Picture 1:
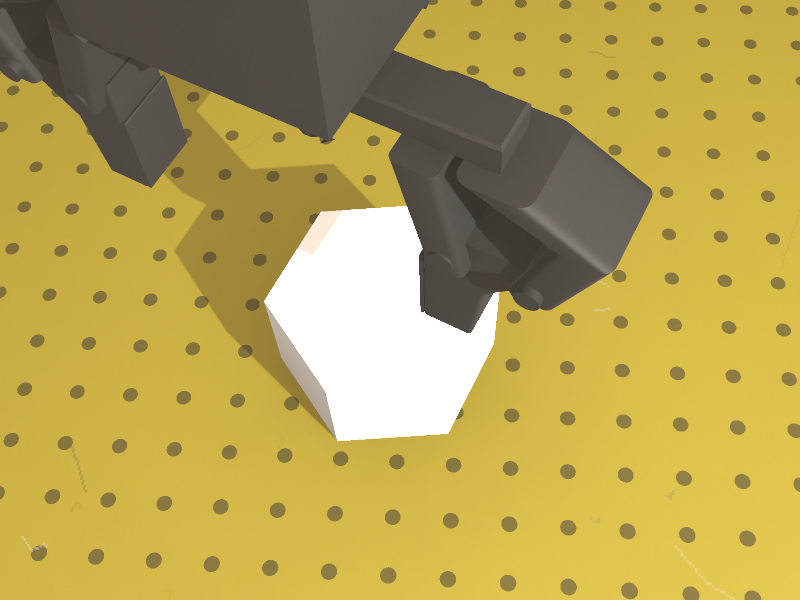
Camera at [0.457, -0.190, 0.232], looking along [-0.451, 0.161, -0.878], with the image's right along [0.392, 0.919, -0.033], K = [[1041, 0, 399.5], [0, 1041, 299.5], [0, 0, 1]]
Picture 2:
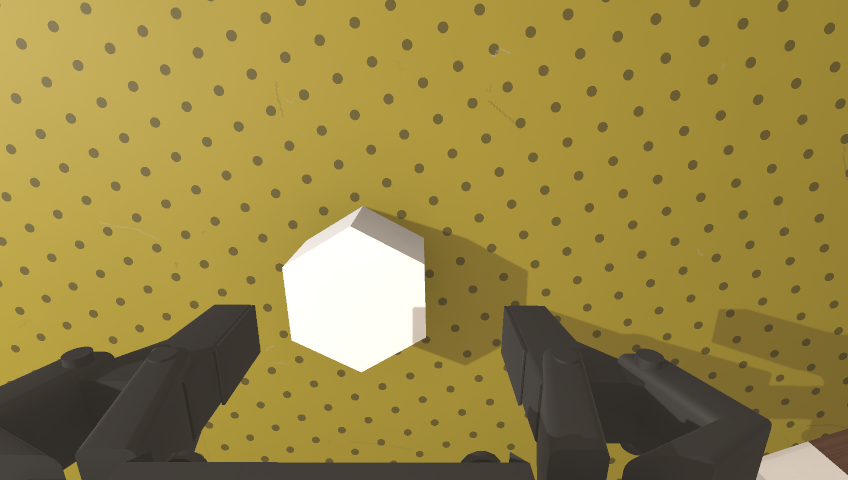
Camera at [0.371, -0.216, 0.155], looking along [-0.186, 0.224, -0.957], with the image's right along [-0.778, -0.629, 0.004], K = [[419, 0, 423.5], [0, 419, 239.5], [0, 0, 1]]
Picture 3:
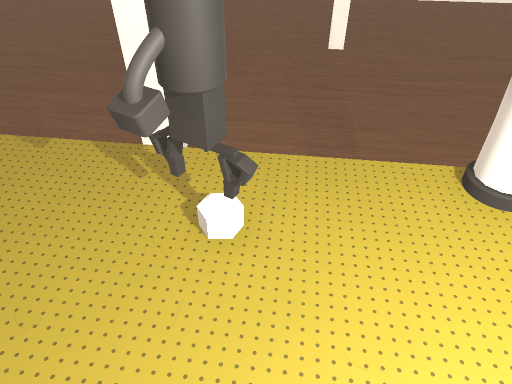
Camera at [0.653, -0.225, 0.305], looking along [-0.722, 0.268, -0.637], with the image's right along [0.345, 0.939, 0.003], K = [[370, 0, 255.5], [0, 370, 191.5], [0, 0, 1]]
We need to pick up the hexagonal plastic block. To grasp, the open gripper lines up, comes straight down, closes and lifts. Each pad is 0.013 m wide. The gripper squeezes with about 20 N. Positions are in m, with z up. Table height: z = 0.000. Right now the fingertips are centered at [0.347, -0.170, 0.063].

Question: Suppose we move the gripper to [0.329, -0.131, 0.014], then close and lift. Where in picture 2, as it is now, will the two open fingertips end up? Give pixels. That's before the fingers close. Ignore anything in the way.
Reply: [291, 361] and [445, 362]

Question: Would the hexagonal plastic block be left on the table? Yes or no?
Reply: Yes

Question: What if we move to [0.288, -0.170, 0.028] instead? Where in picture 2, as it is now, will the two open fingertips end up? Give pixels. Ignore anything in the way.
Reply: [439, 373] and [608, 374]

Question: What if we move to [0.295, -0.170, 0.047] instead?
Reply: [422, 397] and [618, 398]
